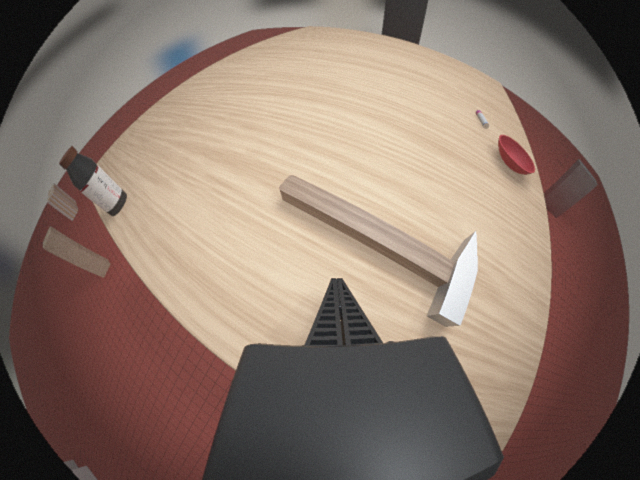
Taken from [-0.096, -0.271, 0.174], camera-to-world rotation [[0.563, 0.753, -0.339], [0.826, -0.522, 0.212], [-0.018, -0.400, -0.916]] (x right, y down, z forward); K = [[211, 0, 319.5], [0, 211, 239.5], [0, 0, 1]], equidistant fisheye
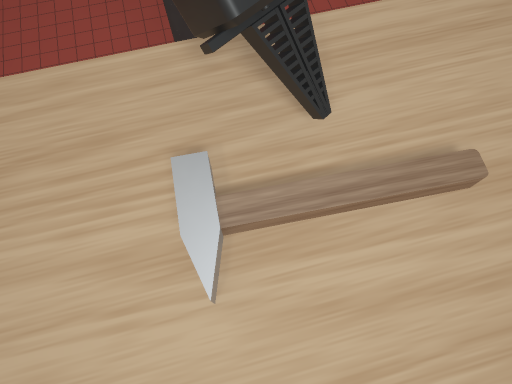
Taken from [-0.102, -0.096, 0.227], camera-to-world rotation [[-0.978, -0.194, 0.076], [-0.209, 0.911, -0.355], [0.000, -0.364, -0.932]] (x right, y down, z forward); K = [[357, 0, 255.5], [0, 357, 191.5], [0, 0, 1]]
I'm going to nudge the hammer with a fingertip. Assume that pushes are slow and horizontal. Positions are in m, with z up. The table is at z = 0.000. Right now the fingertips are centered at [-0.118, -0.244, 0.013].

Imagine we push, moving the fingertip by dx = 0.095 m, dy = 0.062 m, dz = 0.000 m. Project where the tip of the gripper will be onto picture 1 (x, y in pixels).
[458, 325]

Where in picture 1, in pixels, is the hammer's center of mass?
[447, 277]

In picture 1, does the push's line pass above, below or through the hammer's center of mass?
Below it

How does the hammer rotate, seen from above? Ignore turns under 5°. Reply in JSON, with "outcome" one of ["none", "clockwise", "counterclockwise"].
{"outcome": "counterclockwise"}

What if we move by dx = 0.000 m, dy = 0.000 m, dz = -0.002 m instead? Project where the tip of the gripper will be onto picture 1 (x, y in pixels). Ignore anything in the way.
[336, 284]

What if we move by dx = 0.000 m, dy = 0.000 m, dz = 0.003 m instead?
[336, 283]

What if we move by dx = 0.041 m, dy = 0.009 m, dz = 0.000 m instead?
[377, 319]

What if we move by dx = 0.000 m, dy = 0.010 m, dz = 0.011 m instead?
[348, 273]
